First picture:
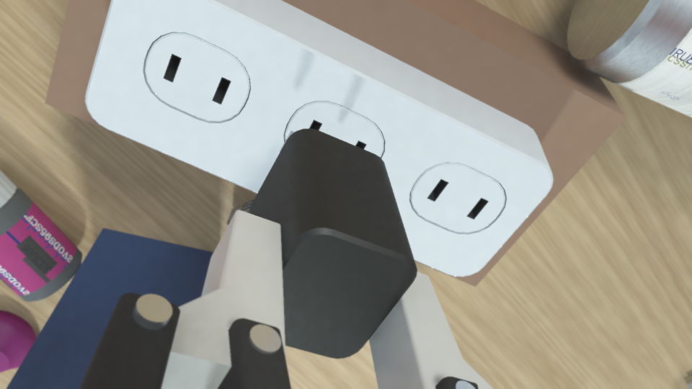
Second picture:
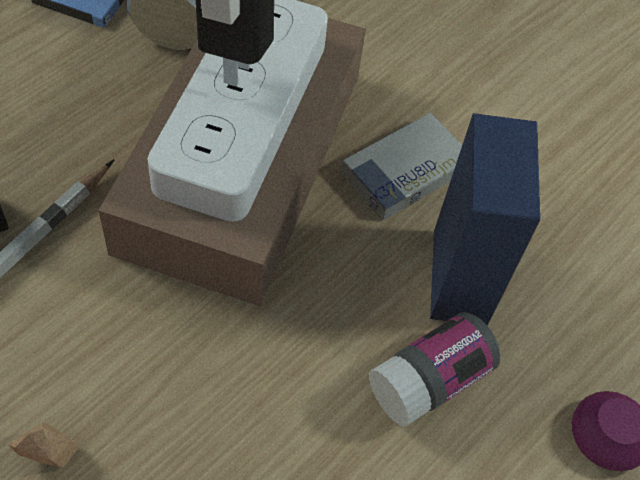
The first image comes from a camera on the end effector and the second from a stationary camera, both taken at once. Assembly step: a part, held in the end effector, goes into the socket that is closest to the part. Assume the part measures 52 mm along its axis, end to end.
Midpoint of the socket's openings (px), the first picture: (334, 142)
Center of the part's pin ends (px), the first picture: (311, 150)
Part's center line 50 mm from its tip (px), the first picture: (330, 293)
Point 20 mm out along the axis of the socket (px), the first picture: (328, 186)
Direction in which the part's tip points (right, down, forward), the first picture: [-0.11, -0.57, 0.81]
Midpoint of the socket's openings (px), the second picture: (240, 78)
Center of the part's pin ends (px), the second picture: (236, 76)
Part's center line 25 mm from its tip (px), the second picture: (235, 28)
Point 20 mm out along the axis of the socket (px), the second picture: (240, 46)
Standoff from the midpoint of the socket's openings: 7.2 mm
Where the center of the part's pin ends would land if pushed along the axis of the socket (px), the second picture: (236, 87)
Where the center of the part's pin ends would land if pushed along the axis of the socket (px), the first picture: (314, 135)

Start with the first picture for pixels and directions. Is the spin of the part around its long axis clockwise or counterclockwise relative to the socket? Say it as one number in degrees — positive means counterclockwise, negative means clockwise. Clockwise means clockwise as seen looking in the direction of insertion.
-2

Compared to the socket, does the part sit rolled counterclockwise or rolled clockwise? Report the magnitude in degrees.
Clockwise, 2°

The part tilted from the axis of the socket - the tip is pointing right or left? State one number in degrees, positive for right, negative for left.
-9

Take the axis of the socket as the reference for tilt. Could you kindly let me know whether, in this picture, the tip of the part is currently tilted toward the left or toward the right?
The tip is tilted toward the left.

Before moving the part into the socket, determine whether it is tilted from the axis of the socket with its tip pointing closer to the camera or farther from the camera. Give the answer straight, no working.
Farther

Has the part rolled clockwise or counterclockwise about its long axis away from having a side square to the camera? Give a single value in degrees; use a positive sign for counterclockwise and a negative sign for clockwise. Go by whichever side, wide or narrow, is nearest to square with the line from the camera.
-33

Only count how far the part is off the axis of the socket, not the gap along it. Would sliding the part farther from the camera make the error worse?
No

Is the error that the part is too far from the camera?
No
